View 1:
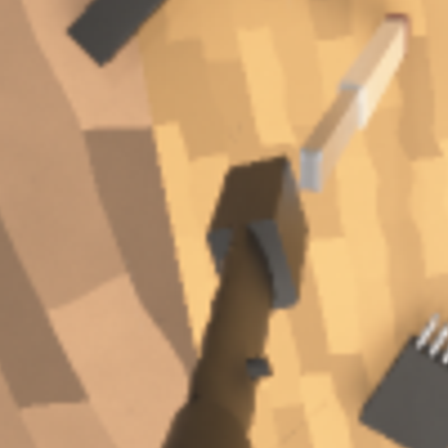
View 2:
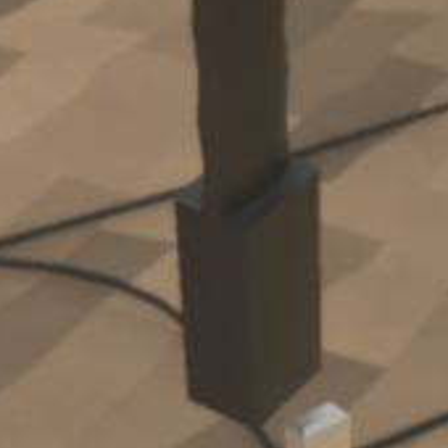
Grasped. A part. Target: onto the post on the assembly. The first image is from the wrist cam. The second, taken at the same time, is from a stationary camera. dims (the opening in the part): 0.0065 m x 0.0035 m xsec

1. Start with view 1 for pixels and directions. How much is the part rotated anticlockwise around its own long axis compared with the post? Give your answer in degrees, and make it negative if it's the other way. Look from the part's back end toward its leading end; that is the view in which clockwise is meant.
+16
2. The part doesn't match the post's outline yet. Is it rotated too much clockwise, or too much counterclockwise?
It's rotated too much counterclockwise.
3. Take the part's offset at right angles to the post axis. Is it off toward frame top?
No
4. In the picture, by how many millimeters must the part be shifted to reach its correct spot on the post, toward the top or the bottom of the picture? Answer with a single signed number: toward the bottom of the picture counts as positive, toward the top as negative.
-3.5 mm
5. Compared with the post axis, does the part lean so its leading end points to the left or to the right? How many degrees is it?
Left, 6°
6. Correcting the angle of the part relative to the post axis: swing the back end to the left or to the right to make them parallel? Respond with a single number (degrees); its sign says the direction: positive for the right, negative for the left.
-6
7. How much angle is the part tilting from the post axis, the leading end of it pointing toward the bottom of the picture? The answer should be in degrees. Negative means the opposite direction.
-5
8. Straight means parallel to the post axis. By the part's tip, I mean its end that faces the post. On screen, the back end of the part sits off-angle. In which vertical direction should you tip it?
Up
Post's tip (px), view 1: (309, 171)
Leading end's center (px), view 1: (268, 200)
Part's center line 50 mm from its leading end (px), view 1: (231, 362)
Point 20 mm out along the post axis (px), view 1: (284, 210)
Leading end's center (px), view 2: (255, 384)
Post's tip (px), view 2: (317, 415)
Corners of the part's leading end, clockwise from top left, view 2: (184, 400), (253, 337), (324, 368), (256, 433)
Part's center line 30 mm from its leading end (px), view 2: (245, 135)
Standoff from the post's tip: 0.0028 m
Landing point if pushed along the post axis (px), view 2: (256, 407)
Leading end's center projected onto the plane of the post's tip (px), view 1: (271, 194)
